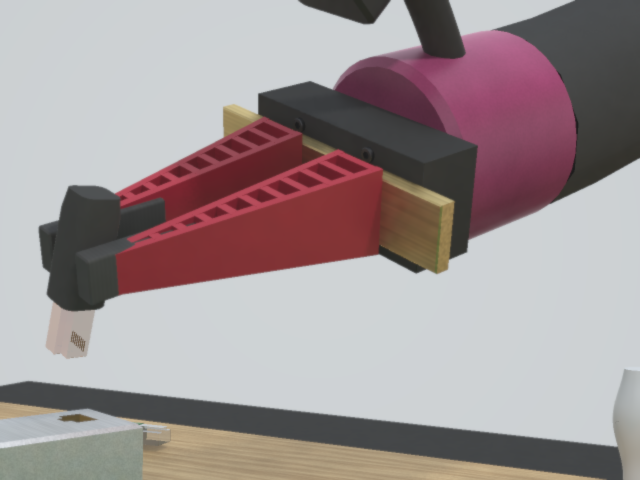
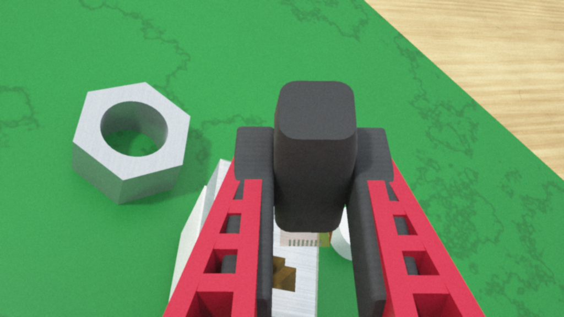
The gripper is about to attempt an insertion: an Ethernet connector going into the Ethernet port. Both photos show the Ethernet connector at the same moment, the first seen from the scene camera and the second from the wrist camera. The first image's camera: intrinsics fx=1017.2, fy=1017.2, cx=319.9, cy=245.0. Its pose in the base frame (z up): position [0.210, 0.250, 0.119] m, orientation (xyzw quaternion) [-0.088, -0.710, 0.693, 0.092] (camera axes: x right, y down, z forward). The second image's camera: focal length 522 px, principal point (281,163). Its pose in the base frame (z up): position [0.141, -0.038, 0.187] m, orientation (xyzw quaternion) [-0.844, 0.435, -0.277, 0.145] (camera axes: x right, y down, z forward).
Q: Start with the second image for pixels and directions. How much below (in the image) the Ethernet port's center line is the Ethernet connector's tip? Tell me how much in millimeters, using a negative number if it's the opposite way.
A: -3.7
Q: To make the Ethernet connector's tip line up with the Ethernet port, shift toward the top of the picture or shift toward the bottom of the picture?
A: Down
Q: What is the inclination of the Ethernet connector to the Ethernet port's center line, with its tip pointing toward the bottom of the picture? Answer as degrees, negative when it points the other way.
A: 1
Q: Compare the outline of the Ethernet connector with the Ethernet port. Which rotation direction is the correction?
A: Clockwise
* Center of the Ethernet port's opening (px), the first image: (78,418)
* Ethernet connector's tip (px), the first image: (66,349)
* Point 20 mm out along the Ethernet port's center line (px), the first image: (78,349)
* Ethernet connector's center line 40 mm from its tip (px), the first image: (89,218)
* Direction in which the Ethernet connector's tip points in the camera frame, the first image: [-0.23, 0.93, 0.27]
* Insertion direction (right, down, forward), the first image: [-0.01, 1.00, 0.02]
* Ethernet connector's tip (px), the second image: (304,234)
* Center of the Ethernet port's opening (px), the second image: (275,276)
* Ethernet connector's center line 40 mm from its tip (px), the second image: (314,137)
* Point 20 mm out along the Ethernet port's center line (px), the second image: (303,249)
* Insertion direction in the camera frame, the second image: [-0.34, 0.49, 0.80]
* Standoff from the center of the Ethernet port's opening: 20.4 mm
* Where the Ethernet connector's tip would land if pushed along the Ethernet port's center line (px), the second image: (275,262)
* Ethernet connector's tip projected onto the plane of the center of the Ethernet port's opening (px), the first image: (66,419)
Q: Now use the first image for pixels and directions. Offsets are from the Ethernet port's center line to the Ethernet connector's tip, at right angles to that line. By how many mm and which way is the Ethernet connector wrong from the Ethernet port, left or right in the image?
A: 3.3 mm left
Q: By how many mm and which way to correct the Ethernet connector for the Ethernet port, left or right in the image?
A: 3.3 mm right
